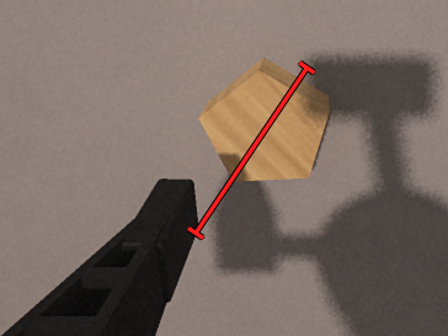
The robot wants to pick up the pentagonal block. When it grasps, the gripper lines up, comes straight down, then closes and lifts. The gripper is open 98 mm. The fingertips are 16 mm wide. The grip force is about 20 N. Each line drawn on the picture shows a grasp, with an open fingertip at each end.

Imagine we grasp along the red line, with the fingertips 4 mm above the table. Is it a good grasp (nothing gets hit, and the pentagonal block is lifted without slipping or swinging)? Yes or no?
Yes
